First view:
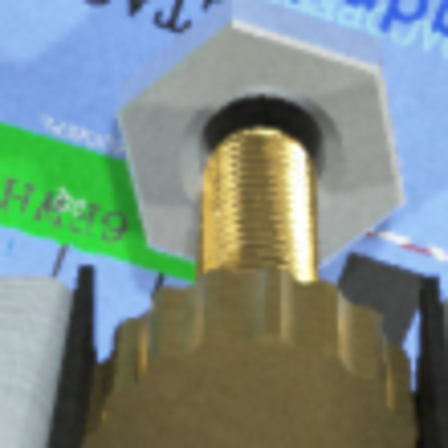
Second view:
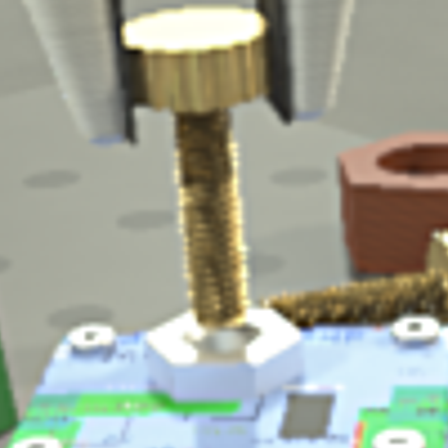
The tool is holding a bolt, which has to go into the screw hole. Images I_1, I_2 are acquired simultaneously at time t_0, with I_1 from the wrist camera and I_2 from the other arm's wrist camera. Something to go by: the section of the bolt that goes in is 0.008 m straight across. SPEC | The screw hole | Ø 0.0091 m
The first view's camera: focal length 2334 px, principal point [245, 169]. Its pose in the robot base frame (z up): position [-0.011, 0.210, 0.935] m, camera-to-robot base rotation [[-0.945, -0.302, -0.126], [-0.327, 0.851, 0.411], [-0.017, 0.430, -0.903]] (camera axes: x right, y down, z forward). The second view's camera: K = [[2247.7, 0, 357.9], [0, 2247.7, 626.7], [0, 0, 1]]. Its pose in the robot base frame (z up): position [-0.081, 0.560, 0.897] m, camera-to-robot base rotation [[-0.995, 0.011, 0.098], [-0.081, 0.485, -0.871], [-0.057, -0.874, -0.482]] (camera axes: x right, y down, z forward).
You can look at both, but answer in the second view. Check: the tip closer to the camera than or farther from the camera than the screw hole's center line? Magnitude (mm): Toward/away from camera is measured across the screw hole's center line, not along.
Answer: 0 mm
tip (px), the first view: [259, 177]
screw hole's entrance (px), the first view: [261, 161]
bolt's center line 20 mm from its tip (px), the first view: [256, 317]
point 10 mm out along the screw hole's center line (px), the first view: [260, 225]
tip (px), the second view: [220, 318]
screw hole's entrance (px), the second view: [222, 335]
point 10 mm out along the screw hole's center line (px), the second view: [215, 264]
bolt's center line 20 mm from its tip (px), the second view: [206, 174]
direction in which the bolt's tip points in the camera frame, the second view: [0.06, 0.87, 0.48]
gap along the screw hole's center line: 2 mm
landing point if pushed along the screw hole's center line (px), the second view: [221, 335]
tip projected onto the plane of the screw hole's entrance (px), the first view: [260, 163]
